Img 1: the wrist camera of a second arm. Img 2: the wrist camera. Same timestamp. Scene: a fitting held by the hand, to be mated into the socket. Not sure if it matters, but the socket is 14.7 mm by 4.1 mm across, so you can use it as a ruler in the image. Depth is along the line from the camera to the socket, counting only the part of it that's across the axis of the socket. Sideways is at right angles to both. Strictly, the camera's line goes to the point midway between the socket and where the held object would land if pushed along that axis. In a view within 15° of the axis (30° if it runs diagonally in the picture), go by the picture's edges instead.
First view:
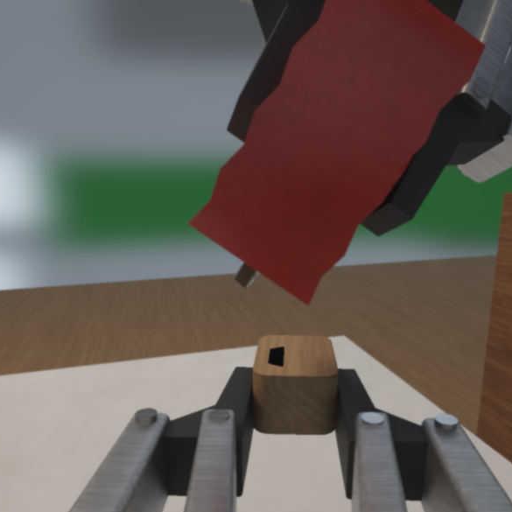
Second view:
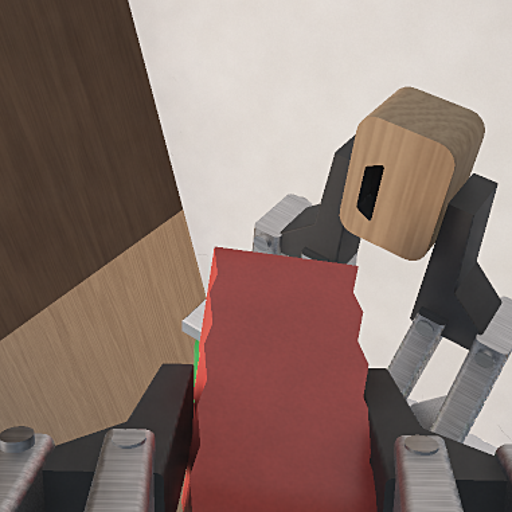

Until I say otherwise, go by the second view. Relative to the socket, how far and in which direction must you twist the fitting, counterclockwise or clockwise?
Twist it 5° counterclockwise.
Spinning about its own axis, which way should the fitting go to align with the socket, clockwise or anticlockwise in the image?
It should go anticlockwise.
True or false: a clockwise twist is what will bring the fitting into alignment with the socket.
False
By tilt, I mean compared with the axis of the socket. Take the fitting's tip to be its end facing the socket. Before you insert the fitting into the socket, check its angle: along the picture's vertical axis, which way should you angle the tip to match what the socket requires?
Down
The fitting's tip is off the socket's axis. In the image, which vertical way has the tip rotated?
Up
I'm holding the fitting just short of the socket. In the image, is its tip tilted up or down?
Up
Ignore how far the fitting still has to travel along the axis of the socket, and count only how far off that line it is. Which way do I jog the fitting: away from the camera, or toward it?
toward
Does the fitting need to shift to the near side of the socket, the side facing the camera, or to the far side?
near
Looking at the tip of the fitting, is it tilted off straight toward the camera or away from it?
Away
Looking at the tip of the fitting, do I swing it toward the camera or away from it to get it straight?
Toward
